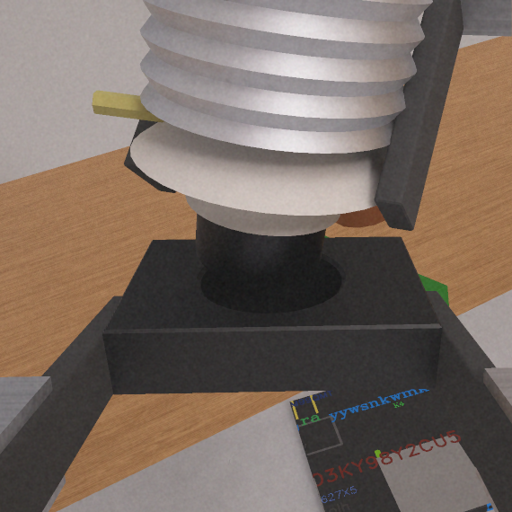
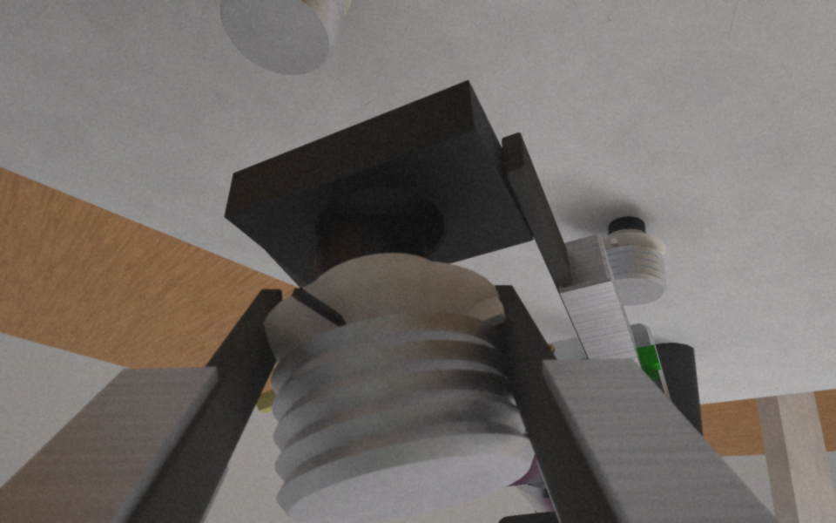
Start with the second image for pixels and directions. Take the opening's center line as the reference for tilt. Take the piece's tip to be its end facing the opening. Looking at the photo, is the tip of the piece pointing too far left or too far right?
It's pointing too far left.
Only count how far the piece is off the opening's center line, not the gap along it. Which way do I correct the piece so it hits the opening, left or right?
right
